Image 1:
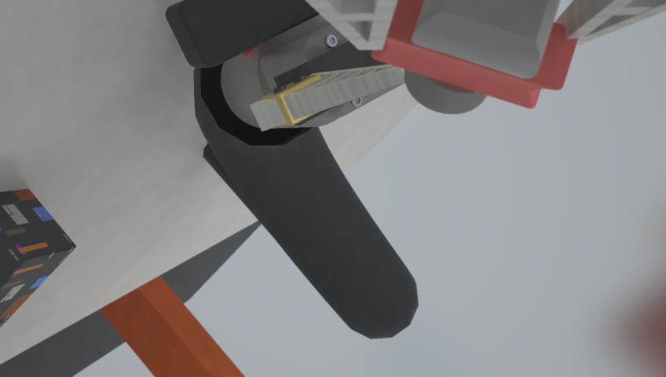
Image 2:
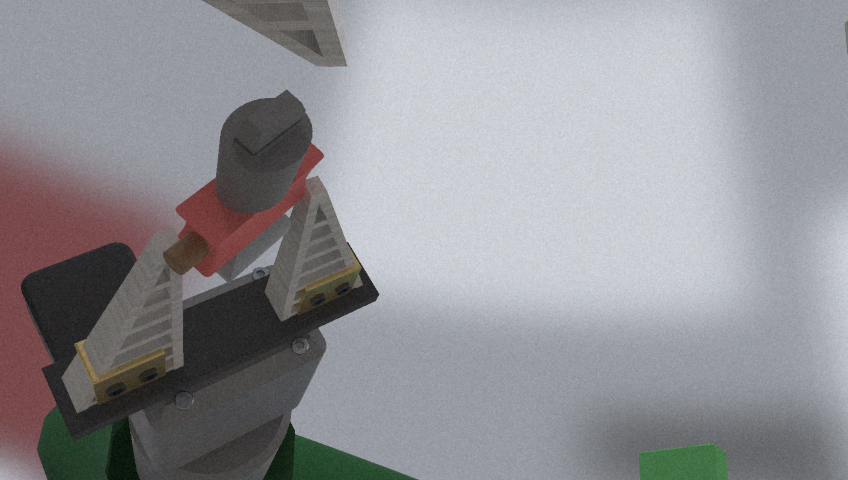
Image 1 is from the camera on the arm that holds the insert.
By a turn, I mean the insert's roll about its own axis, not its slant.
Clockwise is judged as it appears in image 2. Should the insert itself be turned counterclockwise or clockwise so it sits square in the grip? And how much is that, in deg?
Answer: clockwise, 20.1°
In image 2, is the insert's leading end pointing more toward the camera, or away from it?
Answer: toward
